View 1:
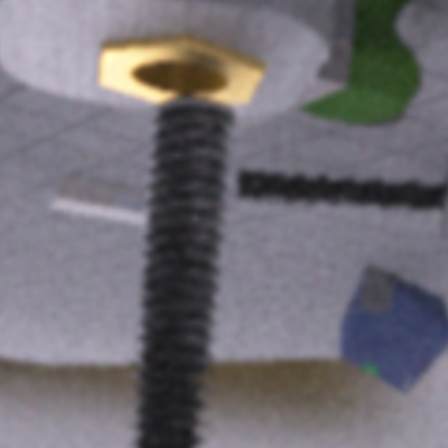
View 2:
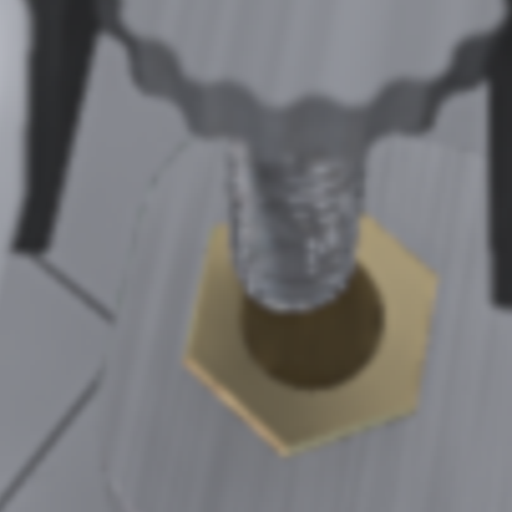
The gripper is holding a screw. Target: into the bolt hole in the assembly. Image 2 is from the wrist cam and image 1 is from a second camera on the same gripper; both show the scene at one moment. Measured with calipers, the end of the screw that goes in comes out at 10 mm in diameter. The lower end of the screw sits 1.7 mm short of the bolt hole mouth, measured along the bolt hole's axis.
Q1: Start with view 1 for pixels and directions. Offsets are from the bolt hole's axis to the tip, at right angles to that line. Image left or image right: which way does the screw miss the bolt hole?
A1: Image right

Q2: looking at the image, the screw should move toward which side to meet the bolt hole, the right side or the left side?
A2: the left side

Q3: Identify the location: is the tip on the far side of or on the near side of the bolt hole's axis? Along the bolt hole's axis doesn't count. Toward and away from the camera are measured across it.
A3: Far side
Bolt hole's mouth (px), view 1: (178, 78)
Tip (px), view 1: (194, 108)
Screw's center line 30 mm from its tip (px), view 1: (173, 363)
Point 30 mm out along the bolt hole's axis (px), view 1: (150, 342)
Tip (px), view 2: (292, 248)
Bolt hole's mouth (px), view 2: (312, 316)
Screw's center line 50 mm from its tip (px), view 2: (303, 9)
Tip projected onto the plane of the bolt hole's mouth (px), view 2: (291, 254)
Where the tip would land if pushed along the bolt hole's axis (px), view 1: (196, 93)
